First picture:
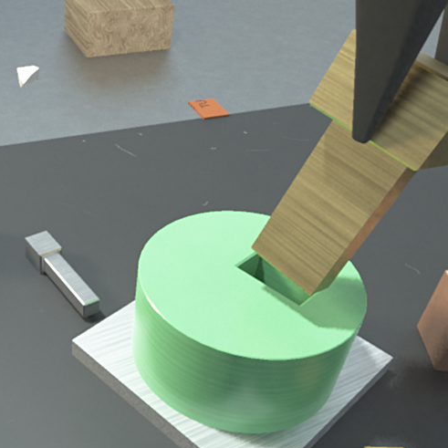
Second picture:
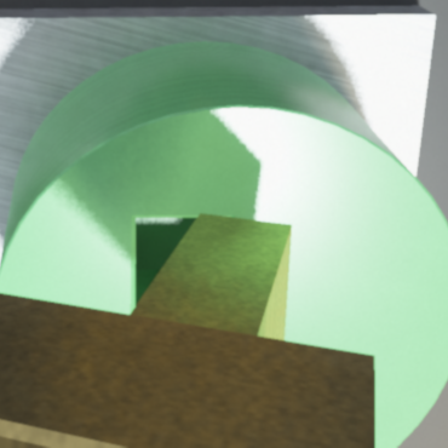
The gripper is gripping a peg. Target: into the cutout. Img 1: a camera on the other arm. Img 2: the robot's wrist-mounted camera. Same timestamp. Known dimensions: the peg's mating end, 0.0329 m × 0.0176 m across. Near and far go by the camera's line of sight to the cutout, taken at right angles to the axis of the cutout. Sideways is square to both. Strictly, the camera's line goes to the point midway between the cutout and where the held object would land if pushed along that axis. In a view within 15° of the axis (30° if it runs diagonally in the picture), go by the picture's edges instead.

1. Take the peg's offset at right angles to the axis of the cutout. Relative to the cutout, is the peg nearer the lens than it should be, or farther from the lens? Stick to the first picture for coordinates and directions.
Nearer
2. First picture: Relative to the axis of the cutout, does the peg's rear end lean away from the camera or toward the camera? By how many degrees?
13 deg away
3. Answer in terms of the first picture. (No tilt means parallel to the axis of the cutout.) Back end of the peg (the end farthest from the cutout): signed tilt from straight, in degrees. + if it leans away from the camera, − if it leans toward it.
13°
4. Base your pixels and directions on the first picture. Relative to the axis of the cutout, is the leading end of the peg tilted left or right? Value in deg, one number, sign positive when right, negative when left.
-16
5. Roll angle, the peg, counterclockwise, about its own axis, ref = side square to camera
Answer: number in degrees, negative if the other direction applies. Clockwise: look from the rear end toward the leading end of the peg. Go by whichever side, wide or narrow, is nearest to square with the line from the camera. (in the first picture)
-16
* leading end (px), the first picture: [288, 268]
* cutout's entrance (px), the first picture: [279, 275]
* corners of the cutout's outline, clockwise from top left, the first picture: [236, 265], [261, 249], [324, 285], [300, 304]
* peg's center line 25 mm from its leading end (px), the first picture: [320, 222]
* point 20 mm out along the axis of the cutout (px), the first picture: [289, 241]
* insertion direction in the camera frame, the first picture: [-0.02, 0.76, 0.65]
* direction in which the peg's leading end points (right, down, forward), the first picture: [-0.37, 0.76, 0.54]
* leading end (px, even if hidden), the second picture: [241, 298]
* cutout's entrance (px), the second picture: [180, 292]
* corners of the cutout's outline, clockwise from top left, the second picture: [136, 220], [229, 219], [222, 360], [134, 361]
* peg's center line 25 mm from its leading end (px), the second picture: [219, 352]
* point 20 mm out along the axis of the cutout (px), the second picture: [191, 348]
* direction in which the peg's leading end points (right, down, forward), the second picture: [0.33, -0.13, 0.93]
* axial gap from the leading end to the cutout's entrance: 0.0144 m
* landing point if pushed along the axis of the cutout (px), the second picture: [229, 260]
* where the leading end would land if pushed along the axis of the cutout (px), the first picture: [280, 293]
